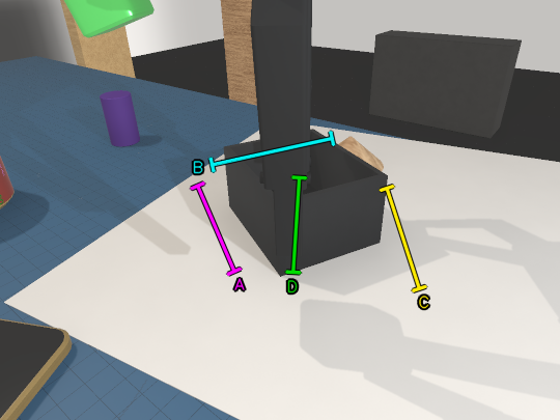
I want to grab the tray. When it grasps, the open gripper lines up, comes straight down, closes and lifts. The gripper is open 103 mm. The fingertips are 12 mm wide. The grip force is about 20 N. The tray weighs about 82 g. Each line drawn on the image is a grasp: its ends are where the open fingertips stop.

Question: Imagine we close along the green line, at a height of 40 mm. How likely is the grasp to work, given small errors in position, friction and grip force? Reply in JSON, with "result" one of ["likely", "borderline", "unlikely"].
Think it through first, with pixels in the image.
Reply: Open fingertips: [293, 272] and [299, 177]
Way in: clear.
The fingers overlap it by 14 mm from their tips.
Width at the pads: 10 mm
Once gripped, the pads press on it head-on.
Weight: about 82 g
Center of mass: [298, 199], 53 mm horizontally from the middle of where it's gripped
The pads can hold that.
Answer: {"result": "likely"}
